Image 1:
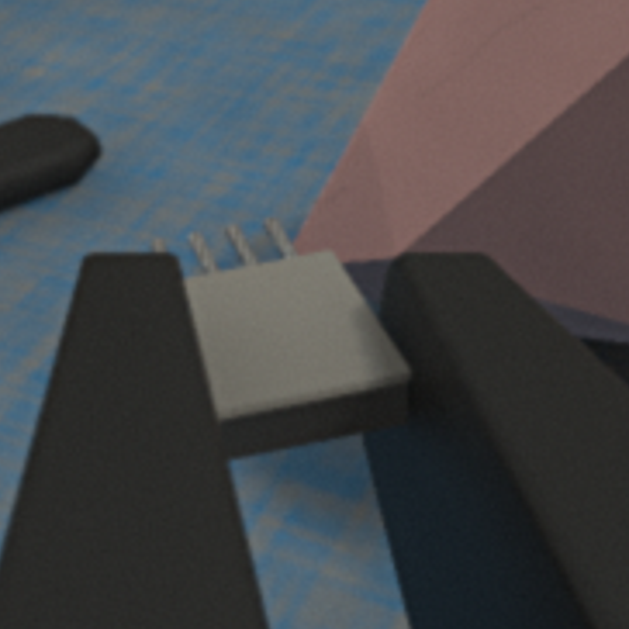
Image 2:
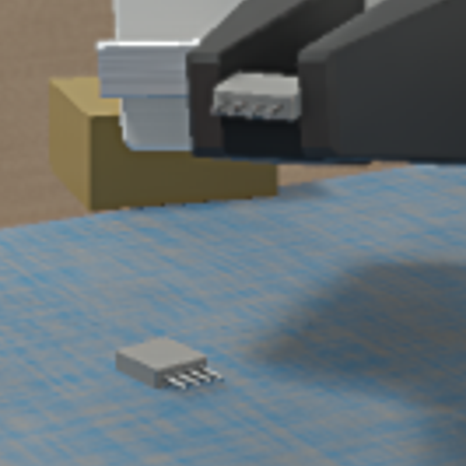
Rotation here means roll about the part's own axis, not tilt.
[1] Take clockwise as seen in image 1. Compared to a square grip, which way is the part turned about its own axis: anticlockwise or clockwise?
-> Anticlockwise
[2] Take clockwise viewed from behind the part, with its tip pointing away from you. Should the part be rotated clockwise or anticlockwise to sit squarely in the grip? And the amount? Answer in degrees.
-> 7° clockwise
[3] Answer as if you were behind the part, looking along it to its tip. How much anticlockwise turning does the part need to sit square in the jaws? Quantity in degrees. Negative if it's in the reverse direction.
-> -7
